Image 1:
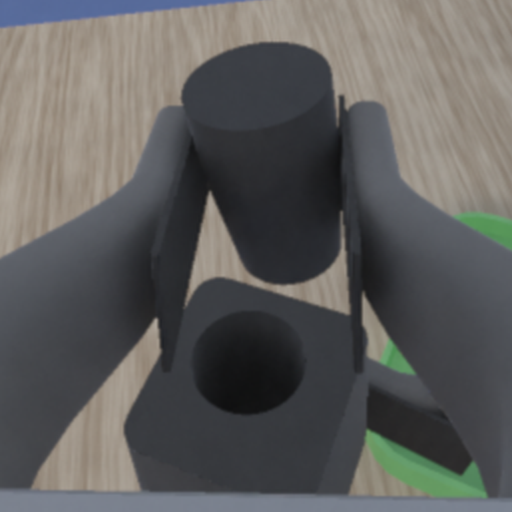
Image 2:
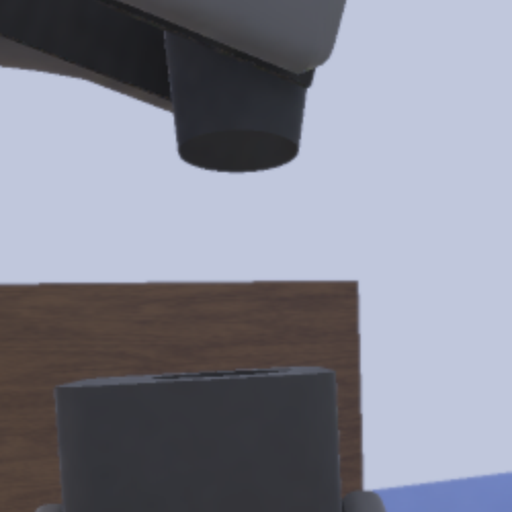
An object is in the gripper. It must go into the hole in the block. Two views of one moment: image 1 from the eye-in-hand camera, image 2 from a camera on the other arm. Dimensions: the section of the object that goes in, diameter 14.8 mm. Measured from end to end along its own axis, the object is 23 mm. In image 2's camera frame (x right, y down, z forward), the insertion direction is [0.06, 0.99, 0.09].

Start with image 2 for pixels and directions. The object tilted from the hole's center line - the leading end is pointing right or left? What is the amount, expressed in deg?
3° left
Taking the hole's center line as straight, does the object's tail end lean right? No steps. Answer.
Yes
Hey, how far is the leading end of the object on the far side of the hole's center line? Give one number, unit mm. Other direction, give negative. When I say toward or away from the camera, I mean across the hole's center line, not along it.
-5.7
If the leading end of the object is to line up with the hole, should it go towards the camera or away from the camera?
Away
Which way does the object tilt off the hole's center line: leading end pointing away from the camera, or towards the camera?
Towards
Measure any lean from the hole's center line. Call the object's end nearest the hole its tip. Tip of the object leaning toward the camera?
Yes
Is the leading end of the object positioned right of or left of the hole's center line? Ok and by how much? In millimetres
2.9 mm right
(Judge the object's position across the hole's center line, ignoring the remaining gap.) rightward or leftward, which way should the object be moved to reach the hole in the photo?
leftward
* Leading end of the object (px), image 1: (290, 246)
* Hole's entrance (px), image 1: (248, 360)
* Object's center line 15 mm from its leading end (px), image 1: (268, 143)
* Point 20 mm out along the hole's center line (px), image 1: (236, 261)
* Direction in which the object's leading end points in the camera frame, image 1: [0.19, 0.85, 0.50]
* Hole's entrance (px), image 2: (221, 373)
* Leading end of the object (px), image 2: (238, 152)
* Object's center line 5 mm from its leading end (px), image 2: (238, 102)
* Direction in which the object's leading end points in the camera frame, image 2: [-0.01, 1.00, -0.05]
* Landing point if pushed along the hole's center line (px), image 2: (249, 374)
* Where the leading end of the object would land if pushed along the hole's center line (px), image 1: (297, 354)
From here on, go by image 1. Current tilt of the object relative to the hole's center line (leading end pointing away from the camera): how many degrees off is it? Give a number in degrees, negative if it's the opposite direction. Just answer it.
-7
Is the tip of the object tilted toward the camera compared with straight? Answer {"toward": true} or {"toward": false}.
{"toward": true}
